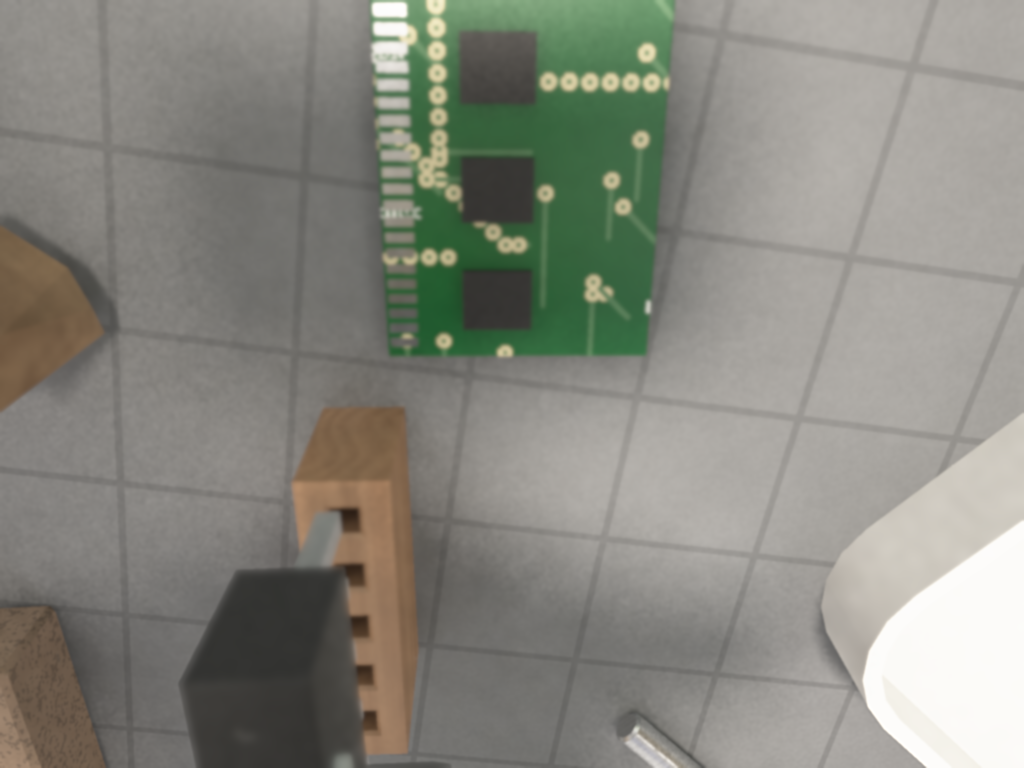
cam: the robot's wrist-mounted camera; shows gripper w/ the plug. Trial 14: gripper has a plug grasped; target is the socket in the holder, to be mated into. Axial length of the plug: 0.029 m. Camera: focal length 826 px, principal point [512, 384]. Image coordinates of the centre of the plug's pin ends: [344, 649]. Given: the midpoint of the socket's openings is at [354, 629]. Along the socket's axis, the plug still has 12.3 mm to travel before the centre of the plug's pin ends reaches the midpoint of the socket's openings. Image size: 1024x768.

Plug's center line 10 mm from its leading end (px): [327, 715]
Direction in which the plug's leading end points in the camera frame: [-0.03, -0.35, 0.94]
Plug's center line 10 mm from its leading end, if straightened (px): [328, 719]
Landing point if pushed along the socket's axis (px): [359, 580]

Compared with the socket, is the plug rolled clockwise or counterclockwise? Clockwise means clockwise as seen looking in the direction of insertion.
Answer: Counterclockwise

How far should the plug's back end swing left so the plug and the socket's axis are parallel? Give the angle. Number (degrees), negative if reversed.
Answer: -1

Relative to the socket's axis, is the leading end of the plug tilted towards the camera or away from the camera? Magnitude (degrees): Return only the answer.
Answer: 3° away

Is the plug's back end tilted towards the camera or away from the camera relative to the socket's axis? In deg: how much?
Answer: 3° towards

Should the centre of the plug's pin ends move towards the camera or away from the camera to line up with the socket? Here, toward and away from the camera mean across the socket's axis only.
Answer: Away
